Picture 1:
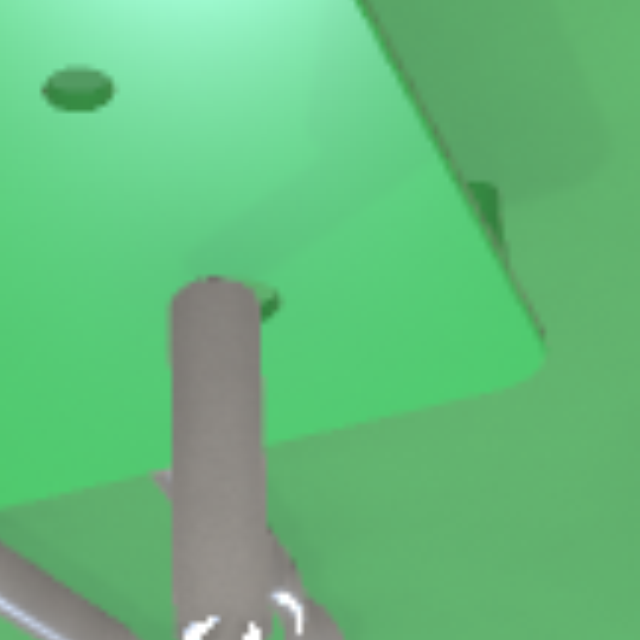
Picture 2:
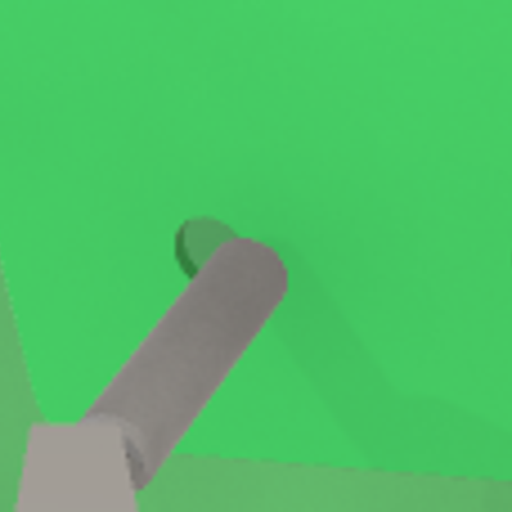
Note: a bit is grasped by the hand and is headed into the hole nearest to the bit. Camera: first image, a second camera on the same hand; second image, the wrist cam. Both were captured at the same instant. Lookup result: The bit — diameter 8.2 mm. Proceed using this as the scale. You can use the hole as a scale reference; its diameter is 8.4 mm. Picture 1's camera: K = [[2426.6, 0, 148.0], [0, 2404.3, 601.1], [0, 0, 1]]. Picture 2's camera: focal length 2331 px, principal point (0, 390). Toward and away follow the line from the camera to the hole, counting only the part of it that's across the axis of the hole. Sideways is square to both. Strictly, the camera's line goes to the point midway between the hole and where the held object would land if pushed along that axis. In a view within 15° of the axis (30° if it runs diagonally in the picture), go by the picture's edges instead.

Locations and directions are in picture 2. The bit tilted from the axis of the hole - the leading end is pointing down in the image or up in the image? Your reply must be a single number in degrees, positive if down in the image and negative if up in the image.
-4.4
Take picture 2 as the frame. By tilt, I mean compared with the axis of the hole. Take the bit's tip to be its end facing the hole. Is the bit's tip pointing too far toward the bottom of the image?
No
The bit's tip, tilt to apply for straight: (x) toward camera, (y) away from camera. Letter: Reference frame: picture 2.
x
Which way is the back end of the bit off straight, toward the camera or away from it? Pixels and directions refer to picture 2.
Toward the camera, by 4.1°.
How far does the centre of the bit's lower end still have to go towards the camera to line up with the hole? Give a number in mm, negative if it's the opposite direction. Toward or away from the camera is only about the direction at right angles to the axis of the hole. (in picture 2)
-4.8
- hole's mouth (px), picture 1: (236, 304)
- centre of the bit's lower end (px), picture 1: (214, 299)
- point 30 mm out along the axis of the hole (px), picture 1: (252, 586)
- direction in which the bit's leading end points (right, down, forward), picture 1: [0.00, -0.85, 0.53]
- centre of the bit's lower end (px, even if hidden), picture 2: (251, 271)
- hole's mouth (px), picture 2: (210, 254)
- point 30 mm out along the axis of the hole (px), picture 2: (64, 393)
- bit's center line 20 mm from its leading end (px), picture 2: (177, 368)
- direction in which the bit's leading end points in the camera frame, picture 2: [0.43, -0.49, 0.76]
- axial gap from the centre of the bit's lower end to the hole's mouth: 3.3 mm
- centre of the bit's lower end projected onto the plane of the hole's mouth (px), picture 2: (266, 257)
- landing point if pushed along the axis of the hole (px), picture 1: (212, 270)
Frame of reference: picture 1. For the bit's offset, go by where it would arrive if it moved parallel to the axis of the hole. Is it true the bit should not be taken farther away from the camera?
No
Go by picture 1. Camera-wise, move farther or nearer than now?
Farther
